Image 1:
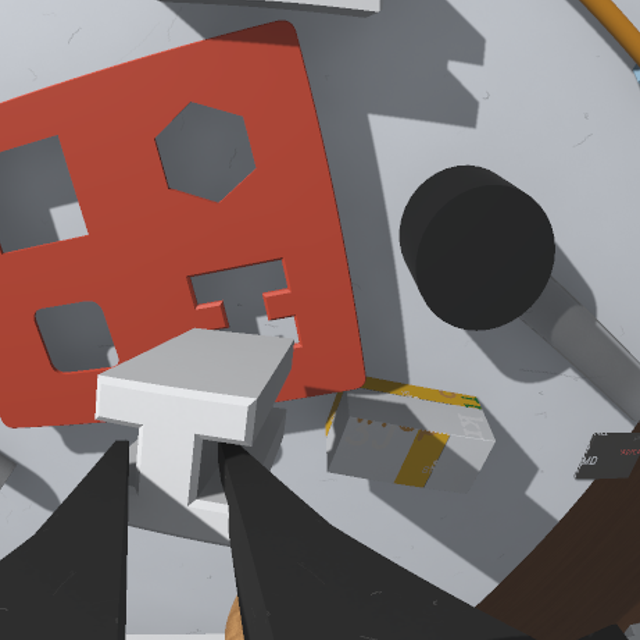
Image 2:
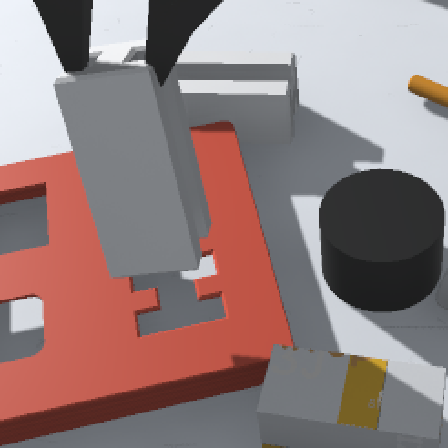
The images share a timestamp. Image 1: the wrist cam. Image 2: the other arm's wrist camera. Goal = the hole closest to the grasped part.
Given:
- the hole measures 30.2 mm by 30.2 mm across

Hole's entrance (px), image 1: x=245, y=312
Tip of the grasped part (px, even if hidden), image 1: x=239, y=382
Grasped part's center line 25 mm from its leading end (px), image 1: x=220, y=404
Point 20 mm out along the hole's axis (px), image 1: x=239, y=341
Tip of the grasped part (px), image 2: x=163, y=252
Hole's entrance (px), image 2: x=177, y=292
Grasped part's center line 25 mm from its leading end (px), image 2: x=146, y=185
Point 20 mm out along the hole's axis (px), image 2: x=168, y=256
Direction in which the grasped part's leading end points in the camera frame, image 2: [0.16, 0.88, 0.44]
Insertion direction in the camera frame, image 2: [0.07, 0.70, 0.71]
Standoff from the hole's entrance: 30.8 mm
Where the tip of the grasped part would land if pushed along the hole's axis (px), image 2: x=178, y=308
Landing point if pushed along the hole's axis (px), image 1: x=248, y=332

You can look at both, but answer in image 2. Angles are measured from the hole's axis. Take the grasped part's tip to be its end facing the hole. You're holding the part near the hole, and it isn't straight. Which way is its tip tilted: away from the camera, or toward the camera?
toward

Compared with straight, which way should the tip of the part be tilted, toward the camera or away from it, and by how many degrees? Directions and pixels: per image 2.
Away from the camera, 20°

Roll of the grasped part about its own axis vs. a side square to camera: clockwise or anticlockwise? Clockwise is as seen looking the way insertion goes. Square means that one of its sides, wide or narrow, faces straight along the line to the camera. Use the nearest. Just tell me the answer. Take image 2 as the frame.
Clockwise

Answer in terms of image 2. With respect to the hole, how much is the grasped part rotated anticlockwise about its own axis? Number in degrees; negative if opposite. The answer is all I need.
-15

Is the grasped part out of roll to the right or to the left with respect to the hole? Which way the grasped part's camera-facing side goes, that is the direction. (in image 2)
Left

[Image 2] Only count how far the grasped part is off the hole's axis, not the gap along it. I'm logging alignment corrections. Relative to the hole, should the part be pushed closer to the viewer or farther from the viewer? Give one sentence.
It should be pushed farther from the viewer.

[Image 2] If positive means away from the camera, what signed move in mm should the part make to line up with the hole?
+7.4 mm

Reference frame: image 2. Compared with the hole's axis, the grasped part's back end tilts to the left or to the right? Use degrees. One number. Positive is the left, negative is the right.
0
